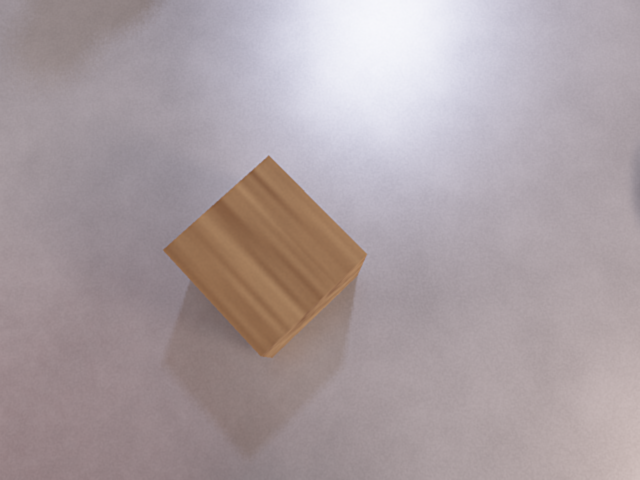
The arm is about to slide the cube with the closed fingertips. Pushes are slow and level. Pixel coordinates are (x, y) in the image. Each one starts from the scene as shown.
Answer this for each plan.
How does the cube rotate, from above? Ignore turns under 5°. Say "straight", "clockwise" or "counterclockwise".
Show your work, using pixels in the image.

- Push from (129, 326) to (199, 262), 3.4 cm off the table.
Center of mass: (270, 264)
Looking along the push, its line passes 1.4 cm left of the center of mass.
Pushing on the left turns it clockwise.
Answer: clockwise

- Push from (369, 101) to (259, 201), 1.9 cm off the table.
Center of mass: (270, 264)
Looking along the push, its line passes 1.9 cm right of the center of mass.
Pushing on the right turns it counterclockwise.
Answer: counterclockwise

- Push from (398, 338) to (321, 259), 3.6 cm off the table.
Center of mass: (270, 264)
Looking along the push, its line passes 1.2 cm right of the center of mass.
Pushing on the right turns it counterclockwise.
Answer: counterclockwise
